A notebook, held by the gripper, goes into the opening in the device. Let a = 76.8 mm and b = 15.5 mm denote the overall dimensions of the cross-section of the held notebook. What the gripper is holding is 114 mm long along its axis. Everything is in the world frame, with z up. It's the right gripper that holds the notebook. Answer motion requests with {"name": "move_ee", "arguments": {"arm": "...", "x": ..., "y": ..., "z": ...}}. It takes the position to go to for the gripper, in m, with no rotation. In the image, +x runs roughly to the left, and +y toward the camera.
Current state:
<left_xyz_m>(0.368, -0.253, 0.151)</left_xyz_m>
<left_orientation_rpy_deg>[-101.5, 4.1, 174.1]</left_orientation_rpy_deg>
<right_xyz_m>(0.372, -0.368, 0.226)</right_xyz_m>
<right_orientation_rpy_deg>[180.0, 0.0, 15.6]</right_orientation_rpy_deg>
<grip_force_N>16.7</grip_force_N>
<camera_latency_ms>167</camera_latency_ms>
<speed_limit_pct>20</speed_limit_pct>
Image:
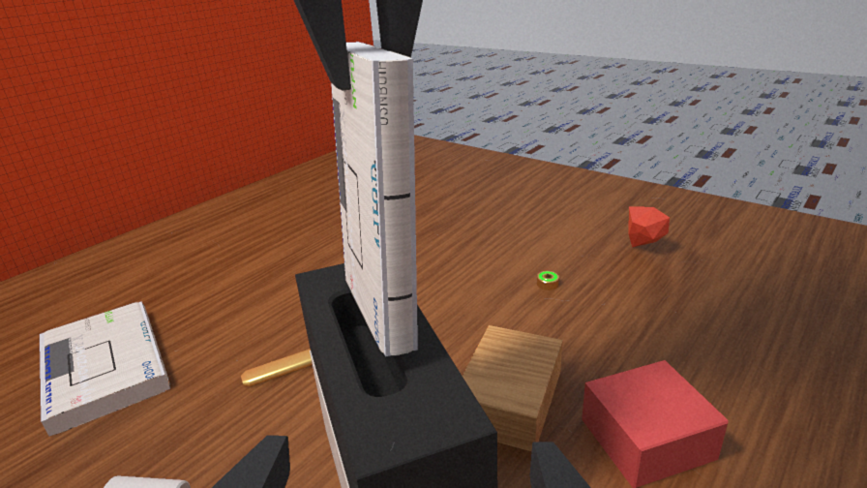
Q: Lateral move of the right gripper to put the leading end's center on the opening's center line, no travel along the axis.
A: {"name": "move_ee", "arguments": {"arm": "right", "x": 0.378, "y": -0.359, "z": 0.226}}
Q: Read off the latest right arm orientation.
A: [180.0, 0.0, 15.6]
